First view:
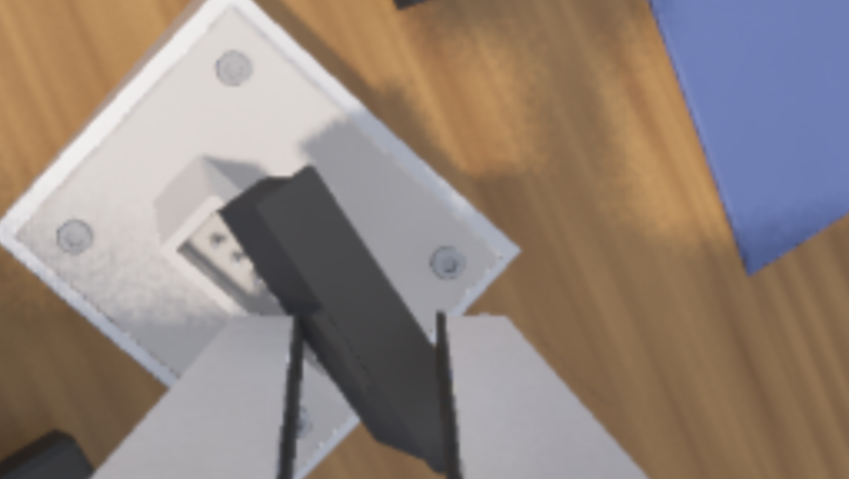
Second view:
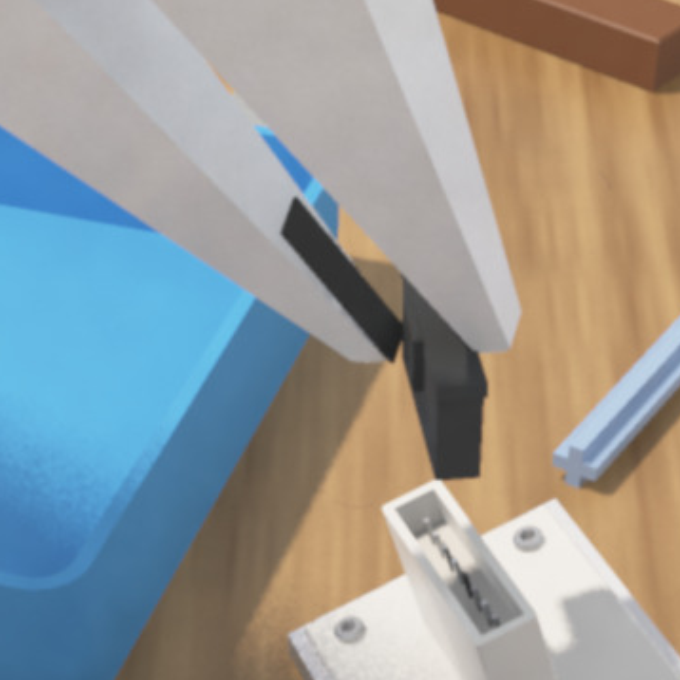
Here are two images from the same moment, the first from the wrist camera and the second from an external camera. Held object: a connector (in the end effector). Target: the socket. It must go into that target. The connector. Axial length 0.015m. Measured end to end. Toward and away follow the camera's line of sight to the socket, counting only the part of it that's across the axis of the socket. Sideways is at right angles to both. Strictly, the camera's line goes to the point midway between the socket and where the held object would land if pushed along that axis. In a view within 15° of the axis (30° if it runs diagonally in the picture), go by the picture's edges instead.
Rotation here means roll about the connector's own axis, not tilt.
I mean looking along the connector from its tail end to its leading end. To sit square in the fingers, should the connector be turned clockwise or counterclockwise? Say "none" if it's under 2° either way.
Clockwise
